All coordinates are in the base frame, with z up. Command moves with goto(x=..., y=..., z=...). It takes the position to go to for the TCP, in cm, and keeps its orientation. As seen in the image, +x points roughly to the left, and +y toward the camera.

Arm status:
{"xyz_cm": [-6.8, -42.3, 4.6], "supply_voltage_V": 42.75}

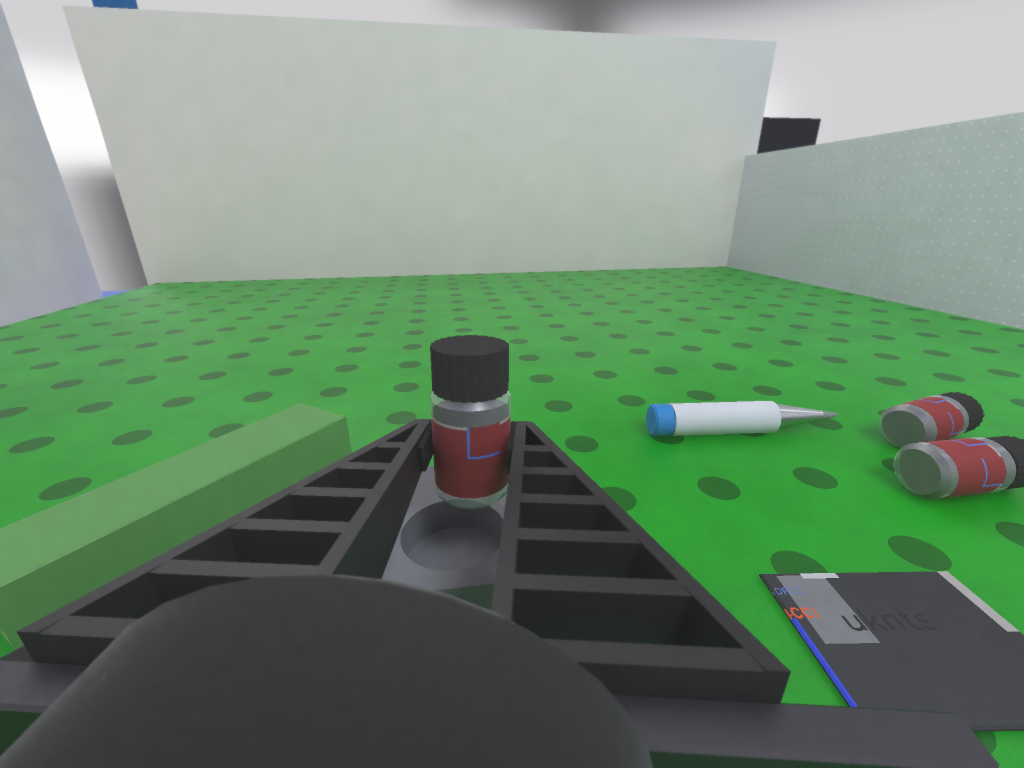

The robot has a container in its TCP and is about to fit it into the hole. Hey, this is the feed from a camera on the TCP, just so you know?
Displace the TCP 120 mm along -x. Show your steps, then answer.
Now at [-6.8, -42.3, 4.6]
Move by [-12.0, 0.0, 0.0]
x: -6.8 - 12.0 = -18.8
y: -42.3 + 0.0 = -42.3
z: 4.6 + 0.0 = 4.6
Final answer: goto(x=-18.8, y=-42.3, z=4.6)
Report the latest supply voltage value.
42.75 V
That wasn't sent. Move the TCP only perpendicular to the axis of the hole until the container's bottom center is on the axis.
goto(x=-6.2, y=-42.1, z=4.6)
